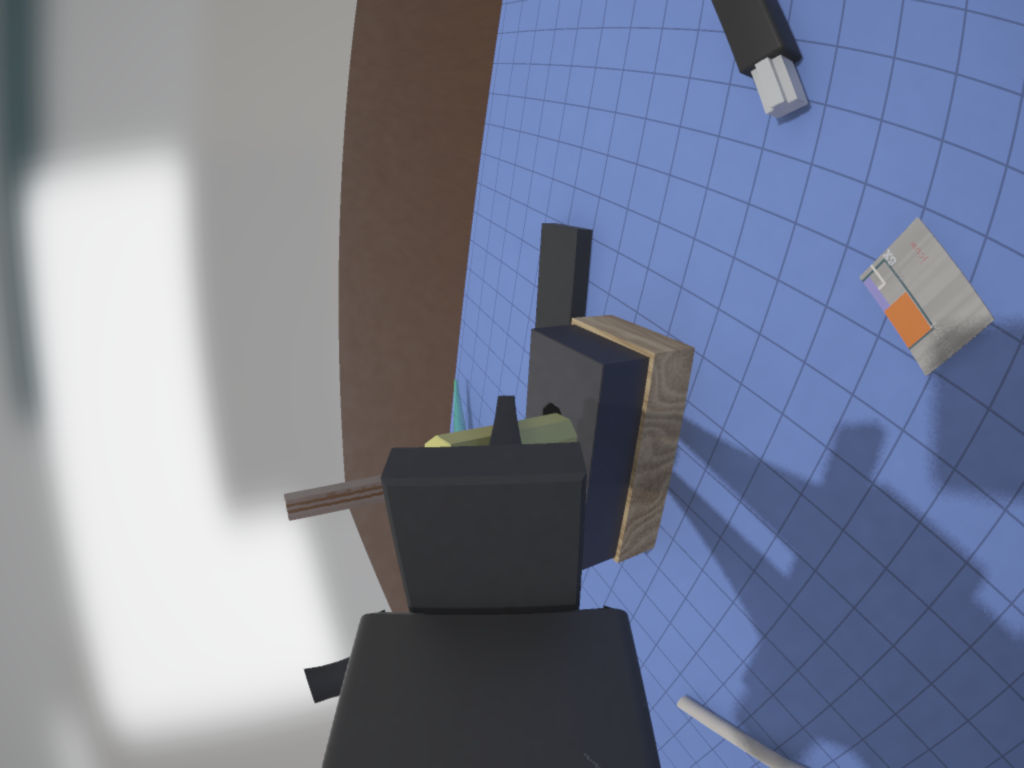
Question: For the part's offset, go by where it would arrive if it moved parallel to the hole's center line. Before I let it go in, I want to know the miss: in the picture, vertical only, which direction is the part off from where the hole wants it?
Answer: Down
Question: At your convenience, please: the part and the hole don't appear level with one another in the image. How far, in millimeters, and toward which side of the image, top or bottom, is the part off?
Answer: Toward the bottom, 4.7 mm
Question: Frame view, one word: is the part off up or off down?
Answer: down
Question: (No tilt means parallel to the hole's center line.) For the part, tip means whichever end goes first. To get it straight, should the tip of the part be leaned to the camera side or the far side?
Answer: Lean it 17° to the camera side.
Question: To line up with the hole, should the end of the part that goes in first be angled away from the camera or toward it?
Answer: toward
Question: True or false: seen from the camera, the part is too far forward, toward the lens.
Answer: True
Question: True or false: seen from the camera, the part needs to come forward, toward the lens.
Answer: False
